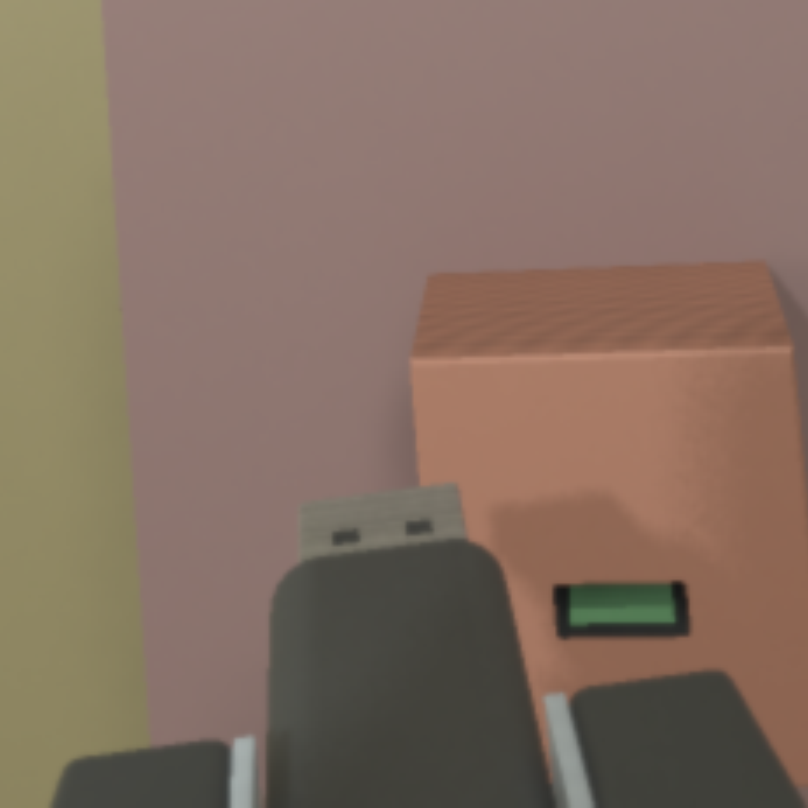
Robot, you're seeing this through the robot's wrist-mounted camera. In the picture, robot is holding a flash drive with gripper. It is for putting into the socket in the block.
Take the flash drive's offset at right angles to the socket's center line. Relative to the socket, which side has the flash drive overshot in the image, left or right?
Left
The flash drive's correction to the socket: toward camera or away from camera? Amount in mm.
Away from camera, 22 mm.
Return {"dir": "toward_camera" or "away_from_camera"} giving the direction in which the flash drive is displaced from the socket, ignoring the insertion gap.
{"dir": "toward_camera"}
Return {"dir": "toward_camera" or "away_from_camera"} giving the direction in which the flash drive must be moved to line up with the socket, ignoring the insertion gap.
{"dir": "away_from_camera"}
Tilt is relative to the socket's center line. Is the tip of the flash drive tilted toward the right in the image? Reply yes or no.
no
